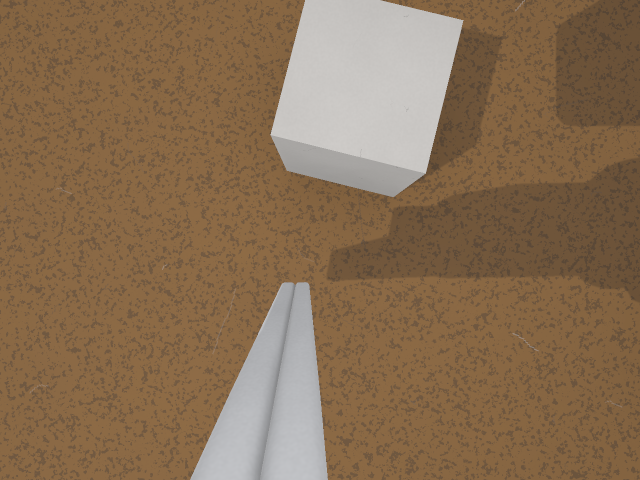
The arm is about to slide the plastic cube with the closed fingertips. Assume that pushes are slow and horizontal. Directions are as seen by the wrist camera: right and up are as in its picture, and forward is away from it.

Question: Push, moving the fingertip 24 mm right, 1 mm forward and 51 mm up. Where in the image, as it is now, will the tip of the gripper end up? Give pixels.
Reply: (361, 154)

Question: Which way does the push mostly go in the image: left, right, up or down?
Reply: up

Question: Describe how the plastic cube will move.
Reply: It slides, and turns counterclockwise by about 10° (seen from above).

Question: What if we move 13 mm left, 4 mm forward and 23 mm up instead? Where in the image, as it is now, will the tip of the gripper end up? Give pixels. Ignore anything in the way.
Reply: (260, 231)

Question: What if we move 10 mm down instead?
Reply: (296, 323)

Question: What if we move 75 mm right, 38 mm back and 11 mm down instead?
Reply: (581, 364)

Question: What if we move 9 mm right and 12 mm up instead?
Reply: (320, 262)
